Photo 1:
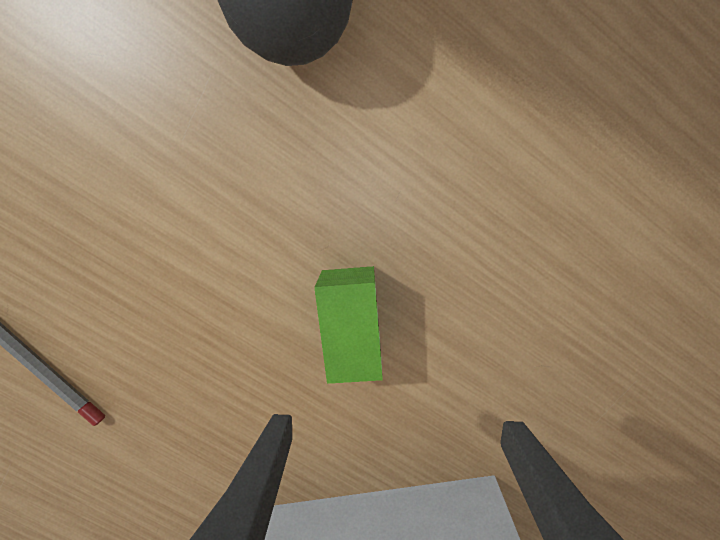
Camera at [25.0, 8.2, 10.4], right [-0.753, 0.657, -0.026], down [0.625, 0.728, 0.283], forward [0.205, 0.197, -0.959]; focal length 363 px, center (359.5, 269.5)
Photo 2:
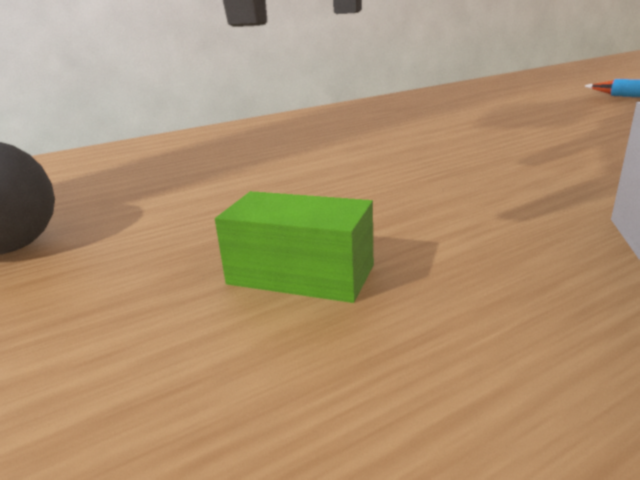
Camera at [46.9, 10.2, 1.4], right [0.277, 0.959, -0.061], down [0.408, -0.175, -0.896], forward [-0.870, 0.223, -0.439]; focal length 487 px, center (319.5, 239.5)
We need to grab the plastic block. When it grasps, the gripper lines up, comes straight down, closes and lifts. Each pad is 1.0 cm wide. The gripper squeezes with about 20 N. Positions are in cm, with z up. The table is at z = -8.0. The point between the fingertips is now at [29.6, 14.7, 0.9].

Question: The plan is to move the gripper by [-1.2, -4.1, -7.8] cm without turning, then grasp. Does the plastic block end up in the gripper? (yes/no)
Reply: no

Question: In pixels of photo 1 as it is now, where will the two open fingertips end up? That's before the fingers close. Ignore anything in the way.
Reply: [284, 249] and [417, 251]

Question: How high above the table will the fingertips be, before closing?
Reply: 1.1 cm
